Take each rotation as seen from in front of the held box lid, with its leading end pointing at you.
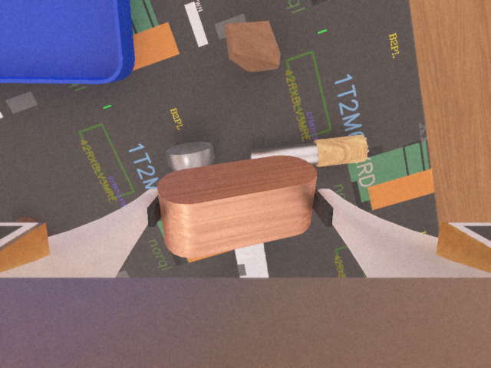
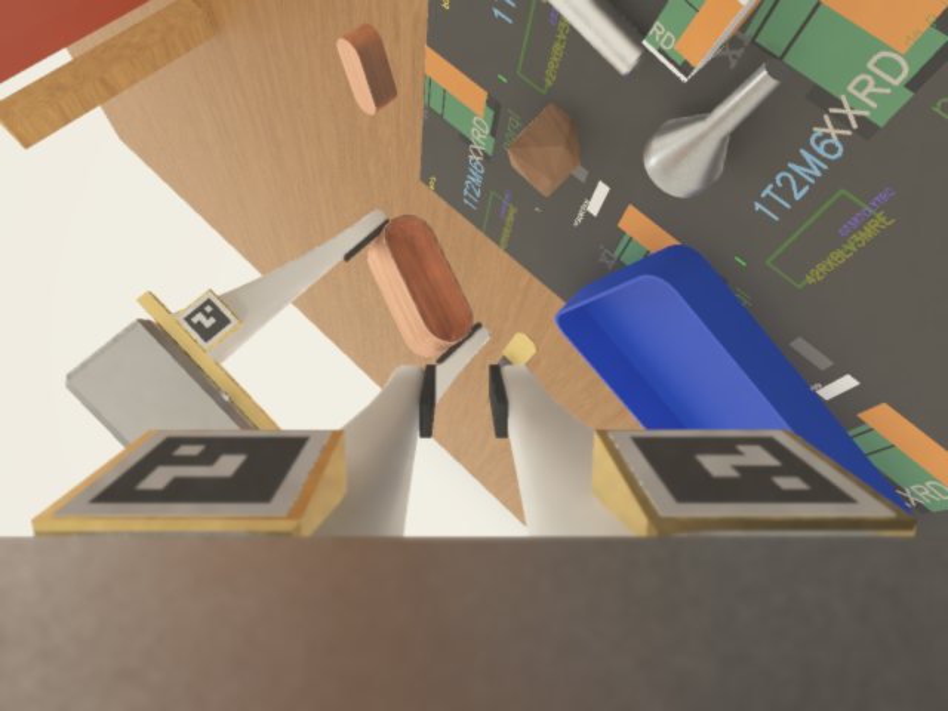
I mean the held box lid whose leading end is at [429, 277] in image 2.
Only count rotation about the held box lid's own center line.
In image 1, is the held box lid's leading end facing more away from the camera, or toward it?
away
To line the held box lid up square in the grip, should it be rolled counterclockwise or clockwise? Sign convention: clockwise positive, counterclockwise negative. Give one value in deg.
-18
